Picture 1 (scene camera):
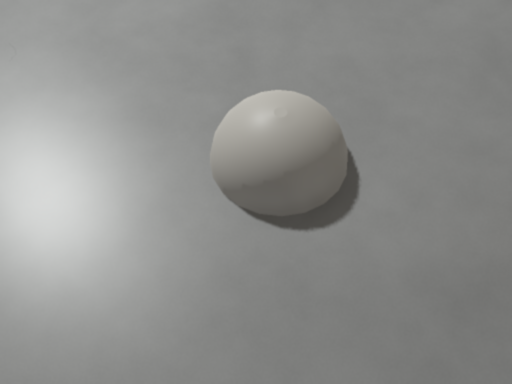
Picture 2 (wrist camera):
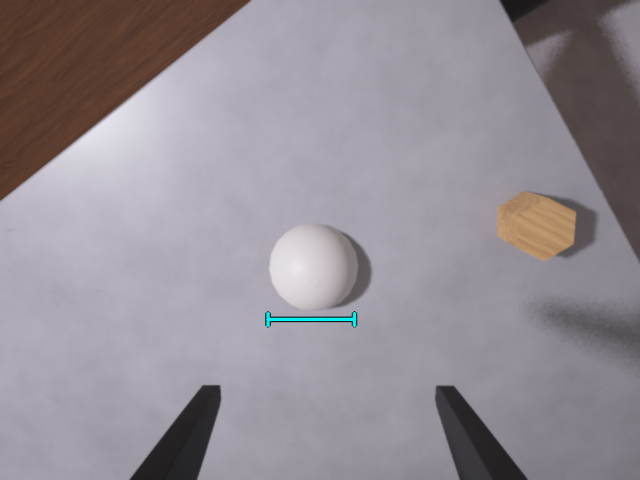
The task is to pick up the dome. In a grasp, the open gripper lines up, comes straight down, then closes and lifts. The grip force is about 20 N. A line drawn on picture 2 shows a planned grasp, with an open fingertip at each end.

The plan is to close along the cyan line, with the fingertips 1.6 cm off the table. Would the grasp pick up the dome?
No
